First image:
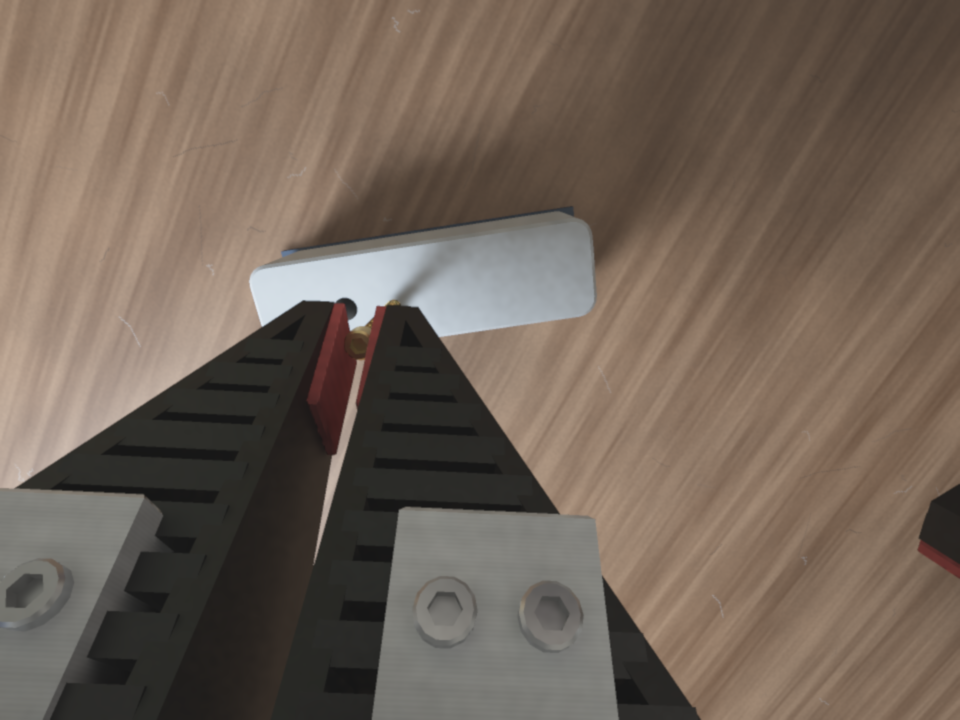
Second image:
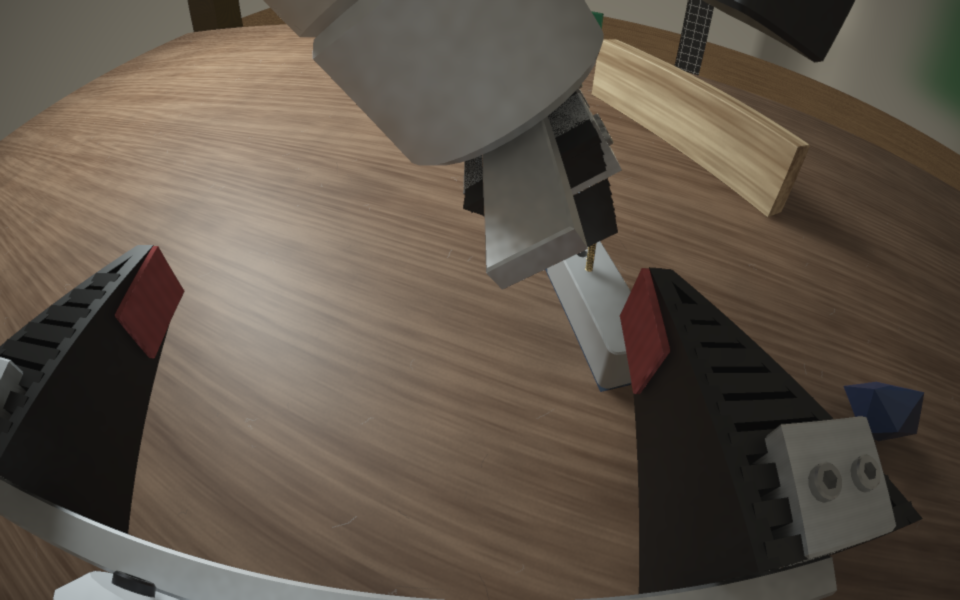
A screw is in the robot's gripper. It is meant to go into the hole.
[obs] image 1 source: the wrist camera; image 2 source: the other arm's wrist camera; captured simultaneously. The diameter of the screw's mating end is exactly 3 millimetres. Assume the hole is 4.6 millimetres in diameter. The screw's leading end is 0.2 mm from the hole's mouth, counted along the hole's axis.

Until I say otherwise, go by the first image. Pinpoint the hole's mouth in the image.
[345, 309]
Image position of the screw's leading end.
[394, 306]
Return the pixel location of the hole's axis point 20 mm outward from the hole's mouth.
[315, 339]
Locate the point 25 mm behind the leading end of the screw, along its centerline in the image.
[358, 345]
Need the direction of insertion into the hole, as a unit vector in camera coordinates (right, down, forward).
[-0.01, -0.33, 0.94]
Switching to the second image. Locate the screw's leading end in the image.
[589, 269]
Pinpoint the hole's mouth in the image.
[582, 253]
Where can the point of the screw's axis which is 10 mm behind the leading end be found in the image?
[591, 248]
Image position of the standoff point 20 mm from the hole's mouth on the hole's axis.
[587, 212]
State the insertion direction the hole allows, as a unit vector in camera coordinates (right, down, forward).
[0.05, 0.68, 0.74]
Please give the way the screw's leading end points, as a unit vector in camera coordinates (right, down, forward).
[0.05, 0.72, 0.70]
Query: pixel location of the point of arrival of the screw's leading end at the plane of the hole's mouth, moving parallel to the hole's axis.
[588, 269]
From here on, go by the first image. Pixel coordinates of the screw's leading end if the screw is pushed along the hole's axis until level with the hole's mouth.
[394, 306]
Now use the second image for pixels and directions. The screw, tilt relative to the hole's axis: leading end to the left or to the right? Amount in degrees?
Right, 0.9°
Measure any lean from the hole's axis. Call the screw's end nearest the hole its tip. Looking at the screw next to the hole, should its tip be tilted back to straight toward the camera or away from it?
Its tip should be tilted back away from the camera.
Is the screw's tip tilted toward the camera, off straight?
Yes.
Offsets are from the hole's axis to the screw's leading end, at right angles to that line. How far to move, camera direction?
9 mm away from the camera.
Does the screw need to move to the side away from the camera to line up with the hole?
Yes
